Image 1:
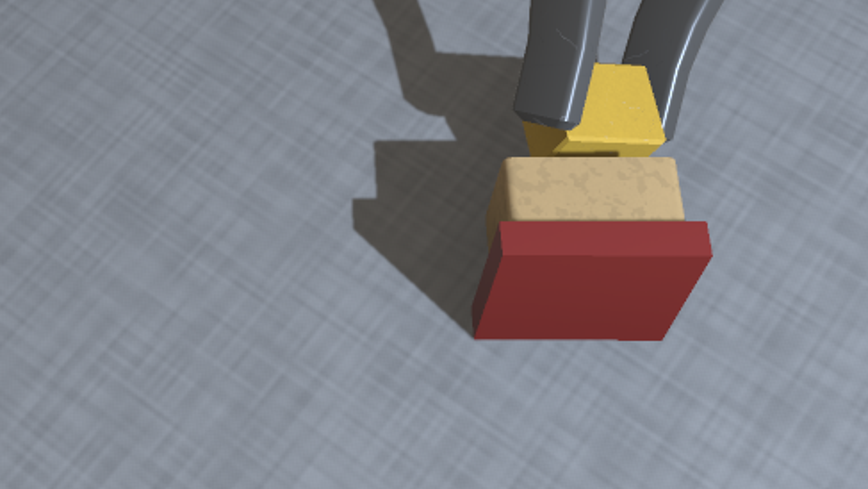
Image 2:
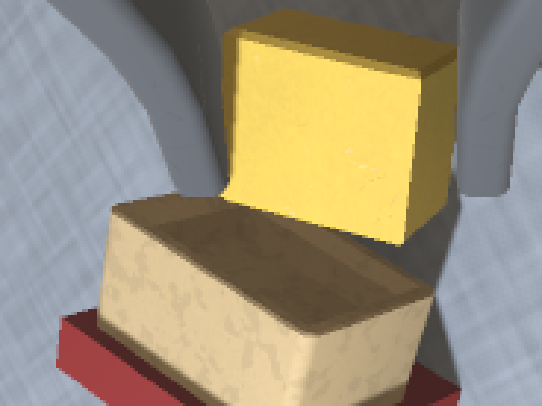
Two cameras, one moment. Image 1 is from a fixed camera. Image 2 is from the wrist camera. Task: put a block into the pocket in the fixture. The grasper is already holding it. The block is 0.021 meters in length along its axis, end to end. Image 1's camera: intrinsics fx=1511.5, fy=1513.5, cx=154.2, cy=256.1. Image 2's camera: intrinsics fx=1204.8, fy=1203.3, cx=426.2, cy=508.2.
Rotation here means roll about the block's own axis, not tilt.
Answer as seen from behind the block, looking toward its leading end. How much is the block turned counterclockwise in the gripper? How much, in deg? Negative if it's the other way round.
-20
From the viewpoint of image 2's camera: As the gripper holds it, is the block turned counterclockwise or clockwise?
Clockwise
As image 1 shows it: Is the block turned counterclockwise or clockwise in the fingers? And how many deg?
Counterclockwise, 20°
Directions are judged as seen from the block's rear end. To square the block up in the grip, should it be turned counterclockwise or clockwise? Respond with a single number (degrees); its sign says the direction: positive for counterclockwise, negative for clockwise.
20
